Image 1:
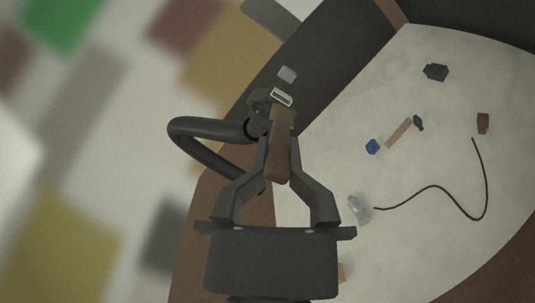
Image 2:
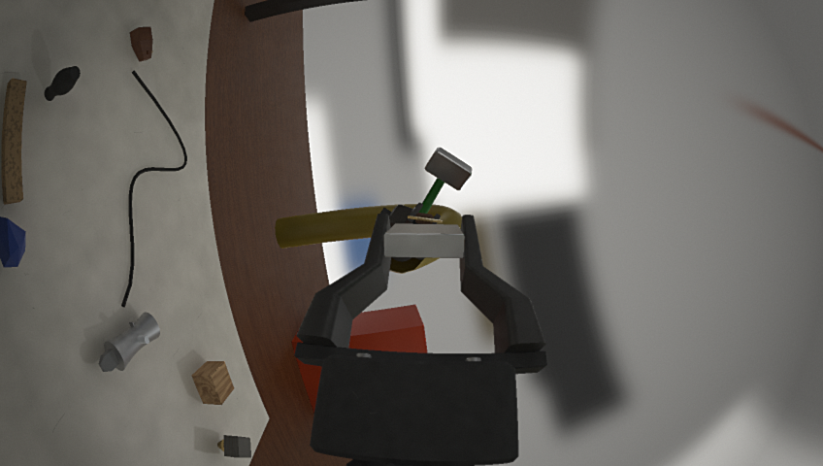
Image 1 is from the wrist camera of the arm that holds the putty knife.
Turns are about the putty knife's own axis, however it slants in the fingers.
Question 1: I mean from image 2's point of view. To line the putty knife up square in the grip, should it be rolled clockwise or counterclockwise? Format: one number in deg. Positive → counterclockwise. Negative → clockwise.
-25
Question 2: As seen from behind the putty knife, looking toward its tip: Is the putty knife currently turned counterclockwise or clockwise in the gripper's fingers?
Clockwise
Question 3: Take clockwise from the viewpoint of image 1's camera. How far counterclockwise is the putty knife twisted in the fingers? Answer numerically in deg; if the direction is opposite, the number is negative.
-25
